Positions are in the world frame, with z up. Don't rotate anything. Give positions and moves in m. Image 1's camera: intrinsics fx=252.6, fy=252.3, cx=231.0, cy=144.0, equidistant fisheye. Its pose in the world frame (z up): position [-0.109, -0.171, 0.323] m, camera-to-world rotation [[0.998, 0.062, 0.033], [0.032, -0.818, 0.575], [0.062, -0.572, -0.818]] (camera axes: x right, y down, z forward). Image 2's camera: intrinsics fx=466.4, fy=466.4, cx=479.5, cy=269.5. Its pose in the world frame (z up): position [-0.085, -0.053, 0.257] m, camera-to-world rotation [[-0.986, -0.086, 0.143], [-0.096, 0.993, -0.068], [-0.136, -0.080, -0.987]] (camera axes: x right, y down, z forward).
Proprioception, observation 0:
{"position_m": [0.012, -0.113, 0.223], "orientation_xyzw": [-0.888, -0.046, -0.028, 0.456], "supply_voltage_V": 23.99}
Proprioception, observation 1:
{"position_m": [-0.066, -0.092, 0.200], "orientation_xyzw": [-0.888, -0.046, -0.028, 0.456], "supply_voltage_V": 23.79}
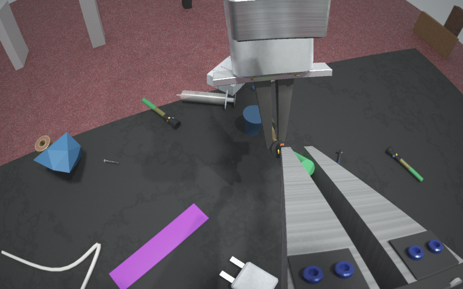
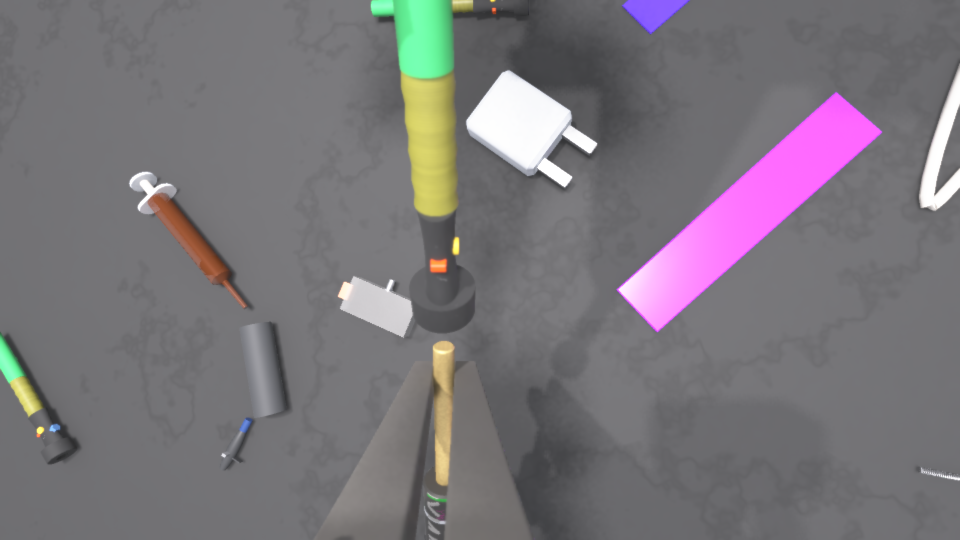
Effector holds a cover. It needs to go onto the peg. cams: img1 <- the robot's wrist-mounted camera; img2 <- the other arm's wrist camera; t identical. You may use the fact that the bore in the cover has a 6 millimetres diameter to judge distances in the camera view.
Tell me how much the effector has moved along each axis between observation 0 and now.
[-0.078, 0.021, -0.023]
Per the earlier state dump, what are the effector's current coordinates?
[-0.066, -0.092, 0.200]
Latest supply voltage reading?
23.79 V
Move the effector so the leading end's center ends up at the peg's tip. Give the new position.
[-0.065, -0.082, 0.189]
